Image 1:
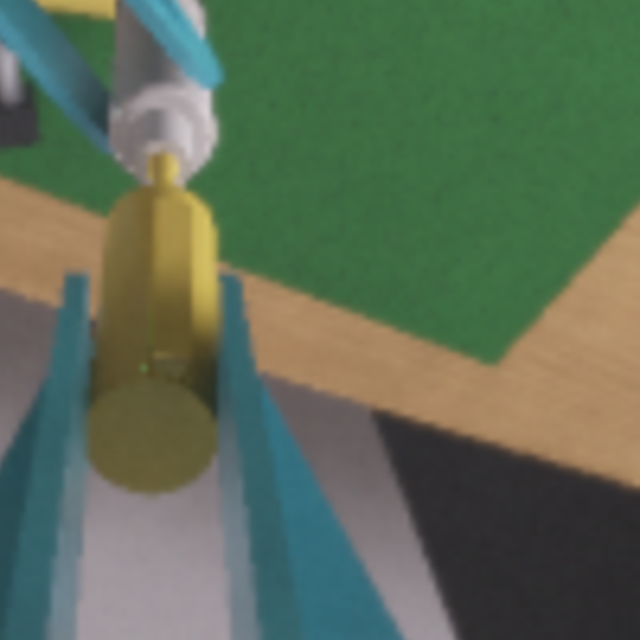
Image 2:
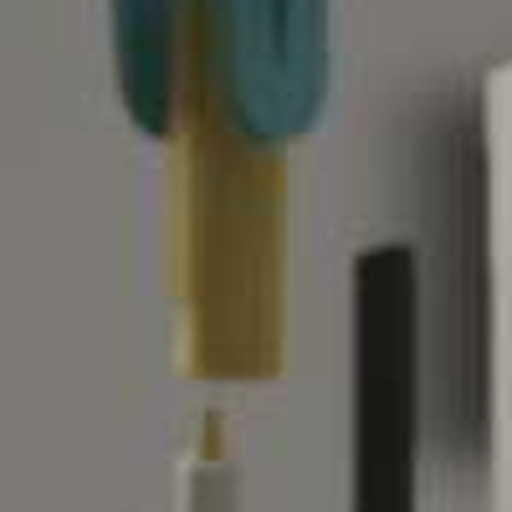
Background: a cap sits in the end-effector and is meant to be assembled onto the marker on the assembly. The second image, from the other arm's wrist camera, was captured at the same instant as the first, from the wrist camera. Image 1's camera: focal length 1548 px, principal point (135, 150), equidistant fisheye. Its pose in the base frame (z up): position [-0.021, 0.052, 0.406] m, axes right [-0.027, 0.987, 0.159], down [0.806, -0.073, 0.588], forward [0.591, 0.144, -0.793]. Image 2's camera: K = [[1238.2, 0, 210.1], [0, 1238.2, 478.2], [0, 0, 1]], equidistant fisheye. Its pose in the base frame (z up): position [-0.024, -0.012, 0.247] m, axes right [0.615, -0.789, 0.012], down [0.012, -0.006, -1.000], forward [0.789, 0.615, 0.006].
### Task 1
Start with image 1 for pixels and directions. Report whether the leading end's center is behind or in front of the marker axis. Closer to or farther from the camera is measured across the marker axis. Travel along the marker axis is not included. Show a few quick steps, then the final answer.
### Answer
Image 1: leading end at (159, 231), marker at (162, 188)
Image 2: leading end at (232, 370), marker at (210, 406)
Let g be the gap along the axis, d the offset away from image 1's camera, and s the offset to the right in image 1
s ≈ -0.4 mm
In image 1 it looks 5.3 mm out along the axis: 0.41 g + 0.91 d = 5.3
In image 2 it looks 4.4 mm out along the axis: 0.97 g + 0.18 d + 0.13 s = 4.4
Solving: g = 3.8 mm, d = 4.1 mm
So: behind

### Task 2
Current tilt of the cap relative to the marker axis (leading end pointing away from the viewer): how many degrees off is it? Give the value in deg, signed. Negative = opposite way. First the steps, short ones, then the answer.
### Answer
If it were straight, the cap would be seen about 26° from end-on
It's seen about 25° from end-on
Its rear end leans 26 - 25 = 1° toward the viewer, so its leading end points away from the viewer
So: 1
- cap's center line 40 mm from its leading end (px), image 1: (152, 401)
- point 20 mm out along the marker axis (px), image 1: (163, 260)
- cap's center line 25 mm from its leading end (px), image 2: (236, 171)
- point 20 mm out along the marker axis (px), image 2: (210, 244)
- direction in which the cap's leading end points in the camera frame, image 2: [-0.02, 0.95, 0.30]
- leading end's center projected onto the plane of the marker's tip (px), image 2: (232, 400)
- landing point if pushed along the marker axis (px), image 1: (159, 218)

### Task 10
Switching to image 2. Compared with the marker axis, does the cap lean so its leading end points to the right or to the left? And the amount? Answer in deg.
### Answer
left, 1 deg

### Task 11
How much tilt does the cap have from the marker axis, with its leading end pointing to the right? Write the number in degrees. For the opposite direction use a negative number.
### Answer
-1

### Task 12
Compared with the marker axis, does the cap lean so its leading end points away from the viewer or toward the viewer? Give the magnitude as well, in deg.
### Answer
away, 1 deg

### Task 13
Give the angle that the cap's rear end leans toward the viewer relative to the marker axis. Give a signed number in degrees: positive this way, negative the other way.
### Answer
1
